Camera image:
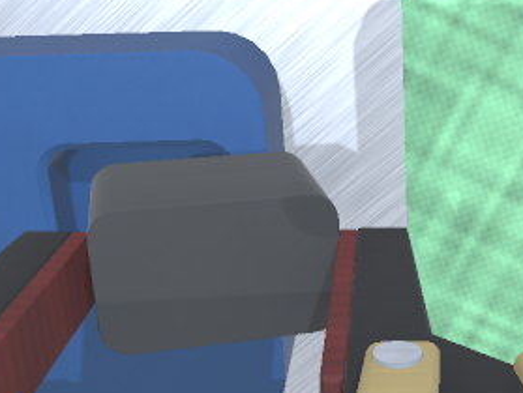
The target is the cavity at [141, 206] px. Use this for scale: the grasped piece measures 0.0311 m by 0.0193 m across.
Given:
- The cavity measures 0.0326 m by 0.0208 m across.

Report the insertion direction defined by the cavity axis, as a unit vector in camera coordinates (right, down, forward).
[-0.01, -0.38, 0.93]

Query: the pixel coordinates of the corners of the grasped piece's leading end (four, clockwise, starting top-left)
(87, 165), (305, 149), (311, 270), (104, 292)

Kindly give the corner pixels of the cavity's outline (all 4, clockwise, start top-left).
(41, 152), (226, 147), (237, 257), (60, 262)

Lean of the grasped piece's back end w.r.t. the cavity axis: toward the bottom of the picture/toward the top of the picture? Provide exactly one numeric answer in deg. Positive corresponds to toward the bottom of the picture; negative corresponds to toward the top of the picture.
-1

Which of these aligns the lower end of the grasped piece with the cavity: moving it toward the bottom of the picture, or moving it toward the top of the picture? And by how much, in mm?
7.3 mm down

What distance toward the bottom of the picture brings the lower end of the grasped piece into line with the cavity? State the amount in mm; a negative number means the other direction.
7.3

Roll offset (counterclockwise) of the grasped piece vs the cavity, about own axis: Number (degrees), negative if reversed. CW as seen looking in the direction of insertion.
-1

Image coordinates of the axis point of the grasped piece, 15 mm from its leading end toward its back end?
(214, 253)

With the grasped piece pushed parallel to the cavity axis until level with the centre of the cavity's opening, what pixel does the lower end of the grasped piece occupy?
(234, 166)

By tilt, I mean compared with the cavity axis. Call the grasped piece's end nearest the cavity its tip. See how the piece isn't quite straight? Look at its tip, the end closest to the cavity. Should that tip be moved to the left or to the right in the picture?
Right

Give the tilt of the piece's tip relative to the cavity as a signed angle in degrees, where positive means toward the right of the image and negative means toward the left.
-15°

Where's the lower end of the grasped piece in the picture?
(204, 220)
